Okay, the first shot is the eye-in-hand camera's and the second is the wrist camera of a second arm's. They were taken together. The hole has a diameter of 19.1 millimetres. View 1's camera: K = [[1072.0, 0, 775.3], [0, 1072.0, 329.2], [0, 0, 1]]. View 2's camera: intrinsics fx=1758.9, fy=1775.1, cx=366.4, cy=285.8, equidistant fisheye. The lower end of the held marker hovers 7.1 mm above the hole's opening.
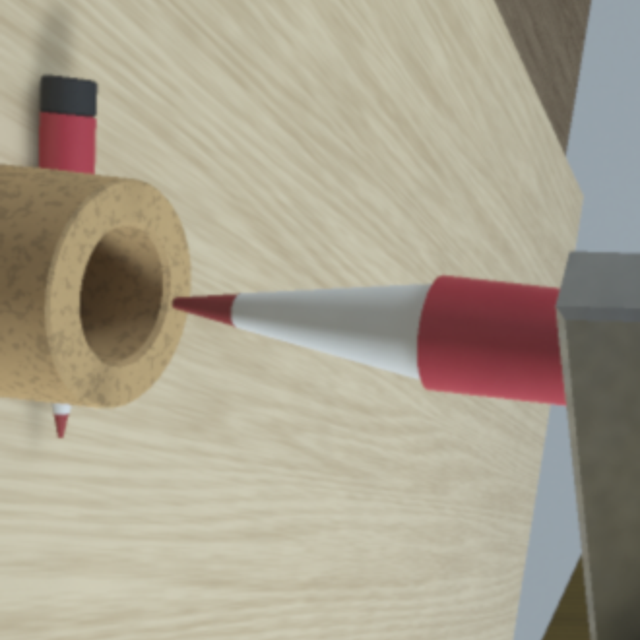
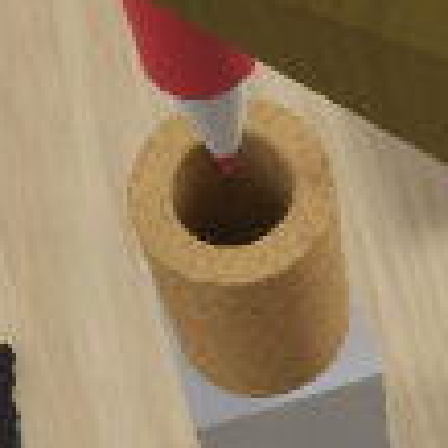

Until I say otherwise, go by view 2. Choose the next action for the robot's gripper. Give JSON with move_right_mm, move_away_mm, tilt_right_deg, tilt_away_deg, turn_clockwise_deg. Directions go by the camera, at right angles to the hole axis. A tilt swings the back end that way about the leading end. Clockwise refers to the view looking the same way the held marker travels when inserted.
{"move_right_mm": -0.6, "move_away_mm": 0.5, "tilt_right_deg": 0, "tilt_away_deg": 0, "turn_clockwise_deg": 0}
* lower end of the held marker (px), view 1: (175,303)
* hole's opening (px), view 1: (128,294)
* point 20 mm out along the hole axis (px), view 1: (269,310)
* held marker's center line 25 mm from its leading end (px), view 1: (353,323)
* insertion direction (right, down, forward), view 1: [-0.99, -0.11, 0.01]
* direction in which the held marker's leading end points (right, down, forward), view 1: [-0.99, -0.11, 0.00]
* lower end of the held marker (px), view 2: (230,169)
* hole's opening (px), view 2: (230,187)
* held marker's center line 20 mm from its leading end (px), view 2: (214,106)
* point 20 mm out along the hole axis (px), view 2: (215,127)
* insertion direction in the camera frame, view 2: [0.04, 0.38, 0.93]
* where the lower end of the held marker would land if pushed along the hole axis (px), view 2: (235,190)
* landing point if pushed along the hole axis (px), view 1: (124,297)

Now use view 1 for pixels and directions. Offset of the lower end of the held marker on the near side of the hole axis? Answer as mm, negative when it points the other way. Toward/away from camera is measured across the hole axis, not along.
0.6
